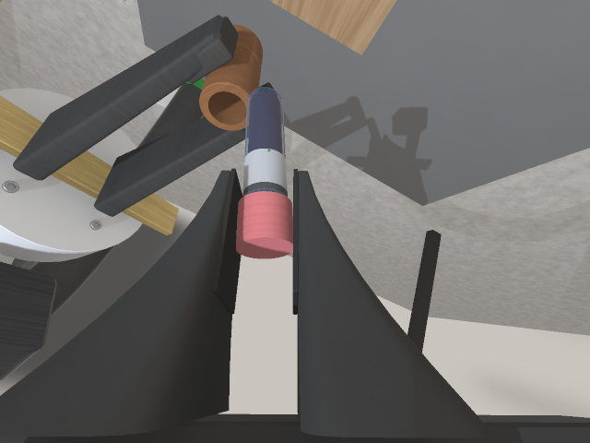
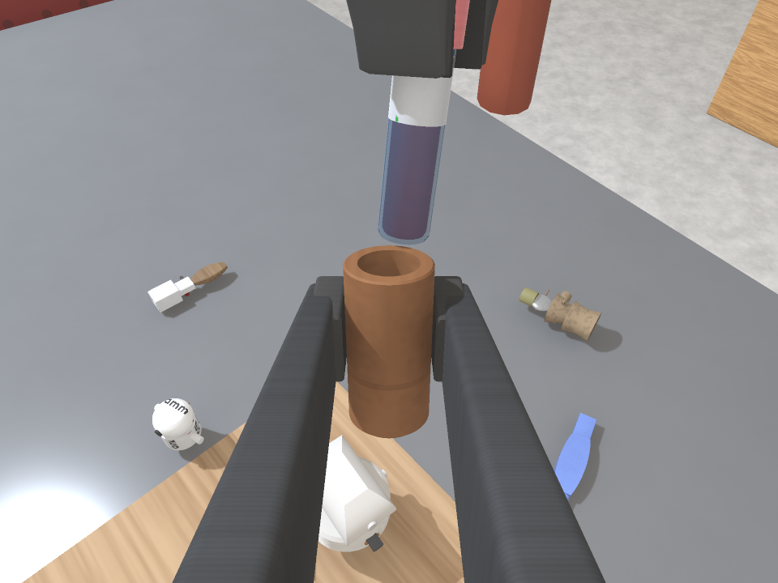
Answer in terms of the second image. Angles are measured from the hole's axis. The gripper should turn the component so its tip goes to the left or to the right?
So the tip goes to the right.
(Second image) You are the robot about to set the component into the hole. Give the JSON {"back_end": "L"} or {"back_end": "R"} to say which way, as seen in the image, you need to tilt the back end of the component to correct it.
{"back_end": "L"}
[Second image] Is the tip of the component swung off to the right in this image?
No.
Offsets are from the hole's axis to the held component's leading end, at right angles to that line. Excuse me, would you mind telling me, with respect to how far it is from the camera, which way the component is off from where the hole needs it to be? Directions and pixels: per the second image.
Too far from the camera
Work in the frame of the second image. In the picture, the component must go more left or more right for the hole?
More left
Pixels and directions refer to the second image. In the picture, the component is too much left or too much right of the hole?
Too much right
